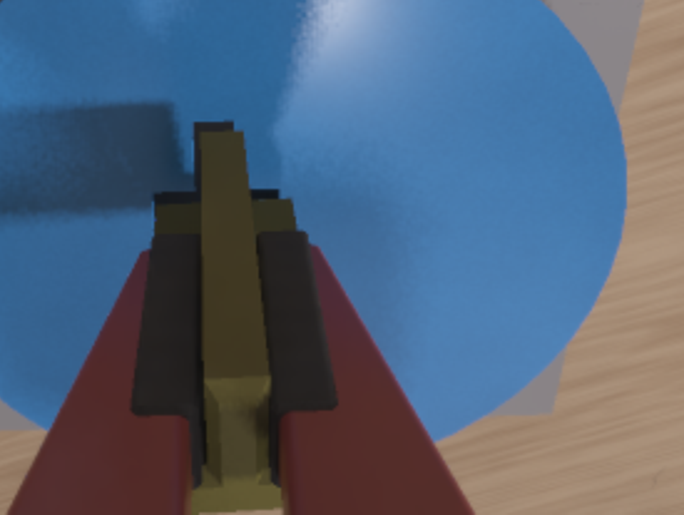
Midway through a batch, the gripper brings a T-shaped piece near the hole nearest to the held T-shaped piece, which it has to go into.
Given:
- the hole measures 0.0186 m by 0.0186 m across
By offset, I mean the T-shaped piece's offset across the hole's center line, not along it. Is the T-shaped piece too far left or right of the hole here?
right
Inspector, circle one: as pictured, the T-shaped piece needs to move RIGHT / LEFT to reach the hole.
Left
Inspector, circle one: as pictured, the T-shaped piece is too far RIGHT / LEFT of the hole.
Right
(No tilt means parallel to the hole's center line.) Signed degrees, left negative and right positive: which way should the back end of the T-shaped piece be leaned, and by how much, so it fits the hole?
-2°
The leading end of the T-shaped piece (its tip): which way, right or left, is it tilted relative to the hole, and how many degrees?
Left, 2°
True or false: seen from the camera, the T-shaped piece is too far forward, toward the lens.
True
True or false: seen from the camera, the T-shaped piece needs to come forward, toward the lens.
False
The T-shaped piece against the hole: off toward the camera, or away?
toward the camera
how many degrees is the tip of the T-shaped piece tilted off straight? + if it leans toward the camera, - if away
+4°
